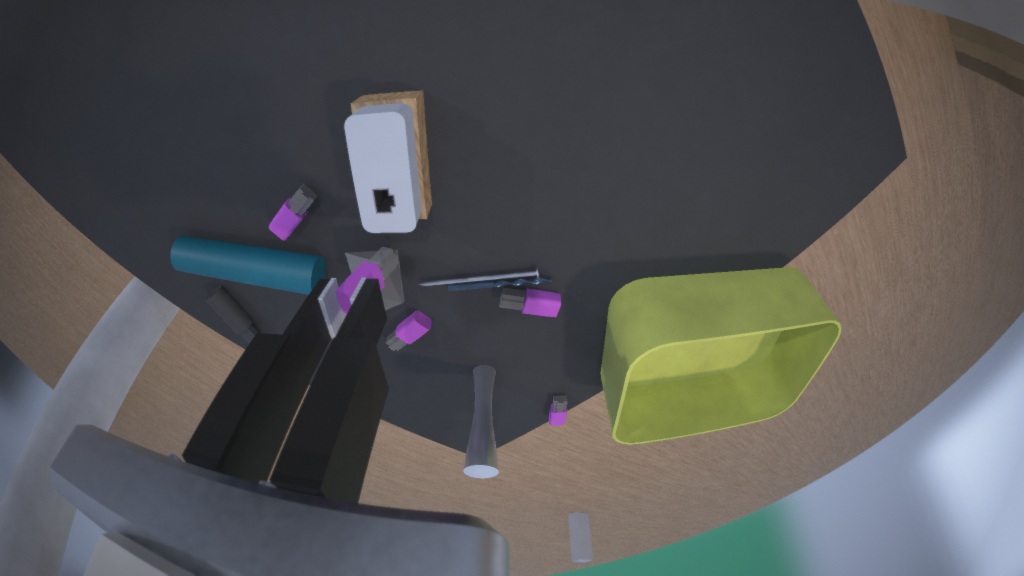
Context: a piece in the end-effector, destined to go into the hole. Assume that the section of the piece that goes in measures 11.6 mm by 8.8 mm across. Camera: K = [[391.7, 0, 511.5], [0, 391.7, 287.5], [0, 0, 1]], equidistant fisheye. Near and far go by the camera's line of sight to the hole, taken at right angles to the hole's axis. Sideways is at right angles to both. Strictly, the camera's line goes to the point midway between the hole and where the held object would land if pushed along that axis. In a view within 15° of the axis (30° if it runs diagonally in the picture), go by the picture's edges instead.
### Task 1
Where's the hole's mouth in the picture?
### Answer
[382, 201]

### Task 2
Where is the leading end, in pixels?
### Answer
[389, 256]

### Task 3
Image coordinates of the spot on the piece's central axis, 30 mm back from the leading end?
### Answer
[356, 293]

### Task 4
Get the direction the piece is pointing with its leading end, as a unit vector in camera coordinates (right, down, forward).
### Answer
[0.32, -0.62, 0.71]

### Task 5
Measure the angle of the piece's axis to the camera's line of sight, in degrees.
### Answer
51°

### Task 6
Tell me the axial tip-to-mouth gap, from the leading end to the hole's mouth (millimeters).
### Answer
1.2 mm

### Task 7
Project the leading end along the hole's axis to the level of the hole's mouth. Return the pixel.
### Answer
[390, 255]

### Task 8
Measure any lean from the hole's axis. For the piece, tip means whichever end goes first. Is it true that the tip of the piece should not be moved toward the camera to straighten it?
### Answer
Yes

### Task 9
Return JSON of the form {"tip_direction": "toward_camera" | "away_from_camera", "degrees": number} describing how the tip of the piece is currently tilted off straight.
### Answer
{"tip_direction": "toward_camera", "degrees": 11}

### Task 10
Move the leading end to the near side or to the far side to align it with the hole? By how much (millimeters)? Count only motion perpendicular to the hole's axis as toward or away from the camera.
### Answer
near side, 27.9 mm

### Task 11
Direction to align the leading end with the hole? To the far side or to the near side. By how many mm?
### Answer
near side, 27.9 mm

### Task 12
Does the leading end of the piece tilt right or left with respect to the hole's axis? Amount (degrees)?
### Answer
right, 16°
